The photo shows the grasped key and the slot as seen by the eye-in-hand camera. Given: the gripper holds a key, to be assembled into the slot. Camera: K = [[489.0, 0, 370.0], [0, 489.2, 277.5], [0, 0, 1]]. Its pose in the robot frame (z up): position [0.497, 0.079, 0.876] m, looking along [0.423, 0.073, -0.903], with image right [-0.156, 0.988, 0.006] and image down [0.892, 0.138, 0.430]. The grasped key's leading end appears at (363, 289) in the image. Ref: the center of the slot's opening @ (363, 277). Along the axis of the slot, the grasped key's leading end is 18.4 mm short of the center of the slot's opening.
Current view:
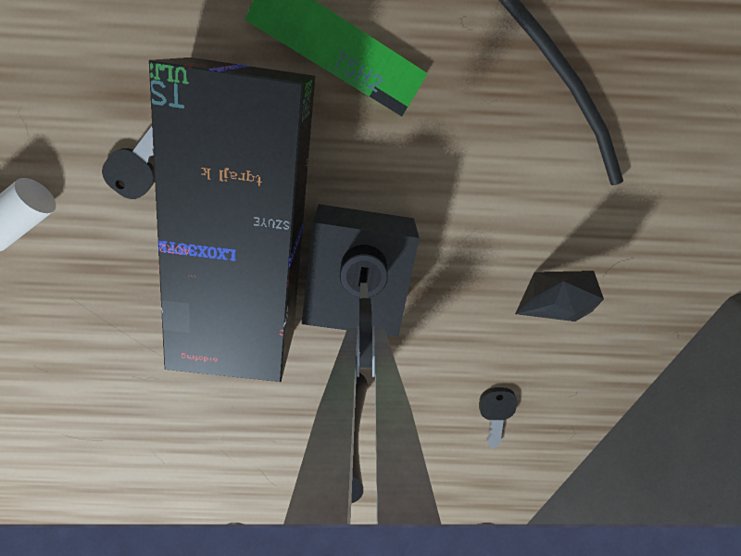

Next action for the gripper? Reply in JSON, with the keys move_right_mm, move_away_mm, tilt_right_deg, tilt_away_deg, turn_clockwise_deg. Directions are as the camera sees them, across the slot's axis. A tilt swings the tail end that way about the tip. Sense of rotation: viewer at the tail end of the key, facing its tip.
{"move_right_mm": 0.0, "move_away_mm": 3.9, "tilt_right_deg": -1, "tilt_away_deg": 1, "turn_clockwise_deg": 9}
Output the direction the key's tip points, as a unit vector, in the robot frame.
[0.02, -0.02, -1.00]
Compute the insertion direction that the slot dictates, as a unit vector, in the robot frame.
[0.00, 0.00, -1.00]
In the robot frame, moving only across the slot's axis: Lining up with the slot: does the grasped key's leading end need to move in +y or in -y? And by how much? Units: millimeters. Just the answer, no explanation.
+y, 0.5 mm
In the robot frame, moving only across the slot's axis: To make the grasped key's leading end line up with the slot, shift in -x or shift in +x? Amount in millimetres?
+x, 3.9 mm
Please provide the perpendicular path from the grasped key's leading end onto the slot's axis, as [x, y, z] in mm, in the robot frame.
[3.9, 0.5, 0.0]
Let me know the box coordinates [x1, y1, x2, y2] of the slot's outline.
[358, 266, 369, 287]
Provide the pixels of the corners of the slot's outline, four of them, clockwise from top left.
(361, 266), (369, 267), (366, 287), (358, 286)
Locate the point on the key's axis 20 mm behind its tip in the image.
(364, 316)
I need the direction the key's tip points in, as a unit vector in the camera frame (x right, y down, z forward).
[-0.03, -0.41, 0.91]
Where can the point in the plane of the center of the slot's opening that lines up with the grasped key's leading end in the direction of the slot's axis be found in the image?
(363, 267)
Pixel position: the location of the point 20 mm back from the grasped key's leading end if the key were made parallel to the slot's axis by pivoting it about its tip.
(363, 317)
